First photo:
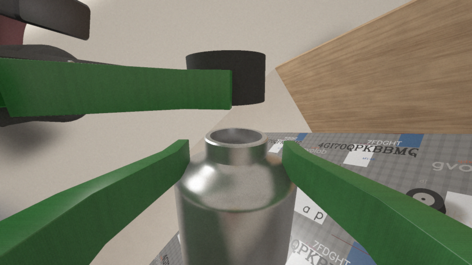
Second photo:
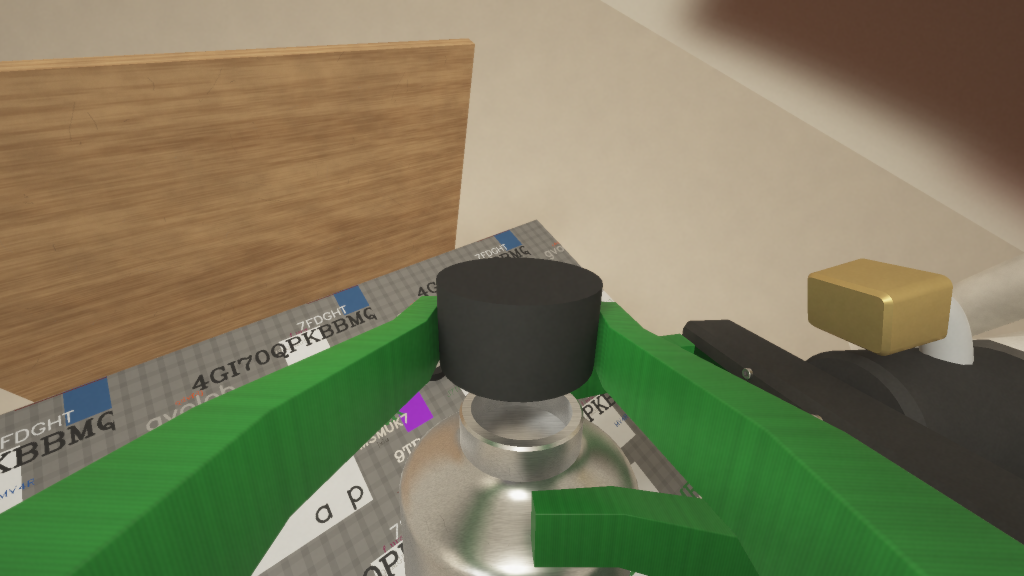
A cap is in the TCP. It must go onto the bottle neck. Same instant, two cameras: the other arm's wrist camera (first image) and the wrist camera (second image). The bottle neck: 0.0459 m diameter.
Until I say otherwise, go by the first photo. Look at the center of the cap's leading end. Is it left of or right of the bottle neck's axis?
Left
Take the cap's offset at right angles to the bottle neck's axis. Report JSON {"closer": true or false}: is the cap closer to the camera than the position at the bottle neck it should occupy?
{"closer": false}
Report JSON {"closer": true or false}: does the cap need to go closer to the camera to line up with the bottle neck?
{"closer": true}
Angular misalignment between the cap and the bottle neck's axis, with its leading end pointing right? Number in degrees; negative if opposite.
2.4
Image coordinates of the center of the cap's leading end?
[227, 101]
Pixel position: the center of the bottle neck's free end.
[236, 135]
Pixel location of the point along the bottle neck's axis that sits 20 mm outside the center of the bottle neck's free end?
[236, 107]
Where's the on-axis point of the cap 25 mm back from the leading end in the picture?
[226, 63]
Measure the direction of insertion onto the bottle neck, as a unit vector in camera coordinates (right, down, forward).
[-0.01, 0.95, 0.30]
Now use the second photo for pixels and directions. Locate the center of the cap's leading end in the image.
[516, 356]
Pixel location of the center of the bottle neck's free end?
[521, 406]
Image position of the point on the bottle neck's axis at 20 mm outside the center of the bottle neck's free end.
[523, 357]
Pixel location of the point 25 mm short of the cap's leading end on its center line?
[518, 286]
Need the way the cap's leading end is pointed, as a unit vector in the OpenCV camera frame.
[-0.03, 0.94, 0.33]
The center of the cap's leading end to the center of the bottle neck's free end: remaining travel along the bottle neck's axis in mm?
23 mm
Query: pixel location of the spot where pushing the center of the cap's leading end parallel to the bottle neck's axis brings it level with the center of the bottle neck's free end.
[514, 416]
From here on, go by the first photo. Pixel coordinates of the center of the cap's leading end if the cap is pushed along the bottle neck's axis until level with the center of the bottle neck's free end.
[227, 133]
